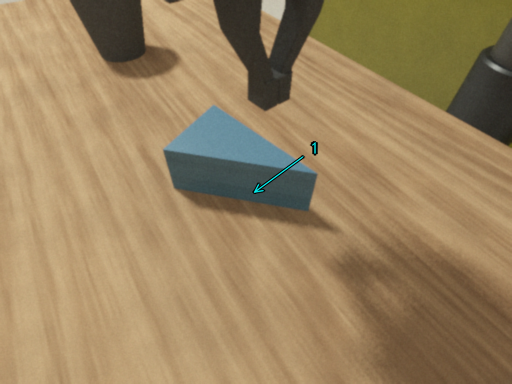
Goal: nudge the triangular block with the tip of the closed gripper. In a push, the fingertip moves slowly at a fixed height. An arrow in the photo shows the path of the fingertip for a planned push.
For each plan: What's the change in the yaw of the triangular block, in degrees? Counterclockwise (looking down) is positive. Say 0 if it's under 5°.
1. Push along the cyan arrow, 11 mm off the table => -43
